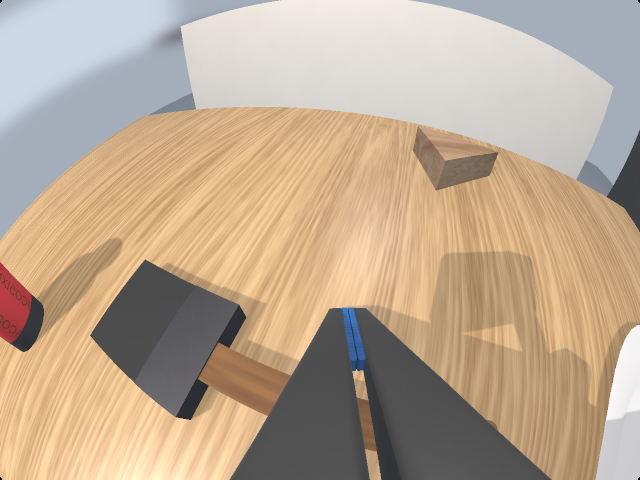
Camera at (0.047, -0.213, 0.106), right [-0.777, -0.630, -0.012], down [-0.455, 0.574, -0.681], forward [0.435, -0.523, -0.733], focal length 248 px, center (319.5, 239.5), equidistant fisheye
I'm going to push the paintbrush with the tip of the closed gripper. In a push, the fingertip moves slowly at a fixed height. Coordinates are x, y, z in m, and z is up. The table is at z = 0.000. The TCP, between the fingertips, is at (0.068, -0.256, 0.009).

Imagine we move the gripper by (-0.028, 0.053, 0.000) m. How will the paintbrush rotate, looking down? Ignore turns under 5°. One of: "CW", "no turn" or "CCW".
CW
